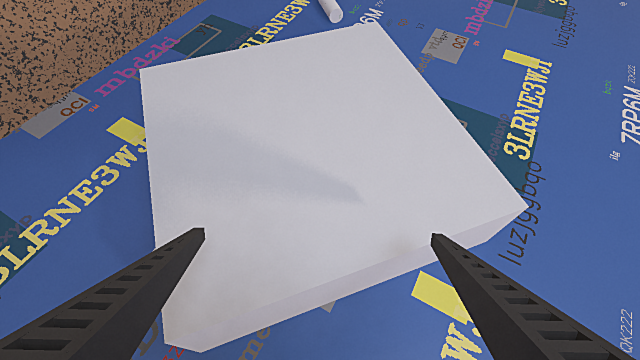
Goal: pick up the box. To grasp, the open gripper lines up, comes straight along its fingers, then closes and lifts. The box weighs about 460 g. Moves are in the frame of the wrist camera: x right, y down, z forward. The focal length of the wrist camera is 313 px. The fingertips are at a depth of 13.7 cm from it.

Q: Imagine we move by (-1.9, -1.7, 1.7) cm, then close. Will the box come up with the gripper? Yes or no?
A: No
